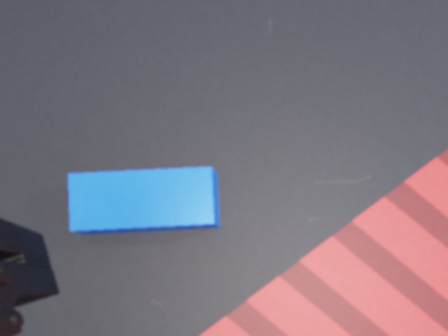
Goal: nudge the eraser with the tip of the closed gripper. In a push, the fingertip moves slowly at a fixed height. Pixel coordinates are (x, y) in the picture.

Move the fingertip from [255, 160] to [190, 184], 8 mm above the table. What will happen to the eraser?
It slides along with almost no turn.

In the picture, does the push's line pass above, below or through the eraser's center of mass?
Through it

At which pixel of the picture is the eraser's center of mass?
[145, 201]

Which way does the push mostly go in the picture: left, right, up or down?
left
